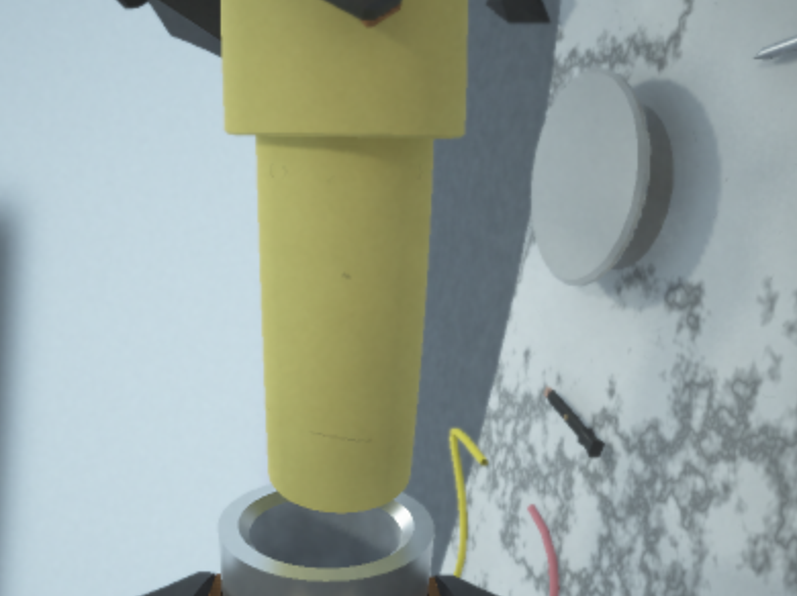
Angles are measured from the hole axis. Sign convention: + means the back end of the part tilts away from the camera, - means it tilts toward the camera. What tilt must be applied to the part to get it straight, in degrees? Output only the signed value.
+11
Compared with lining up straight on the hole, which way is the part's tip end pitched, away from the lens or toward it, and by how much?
Away from the lens, 11°
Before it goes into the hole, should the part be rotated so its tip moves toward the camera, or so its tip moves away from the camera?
It should be rotated so its tip moves toward the camera.
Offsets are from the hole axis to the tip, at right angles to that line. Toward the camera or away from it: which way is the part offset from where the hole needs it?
Away
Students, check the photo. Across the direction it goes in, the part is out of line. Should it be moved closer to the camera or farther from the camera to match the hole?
Closer
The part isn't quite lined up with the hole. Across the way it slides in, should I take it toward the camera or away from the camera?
toward
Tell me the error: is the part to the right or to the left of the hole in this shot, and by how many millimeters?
To the right, 2.3 millimeters
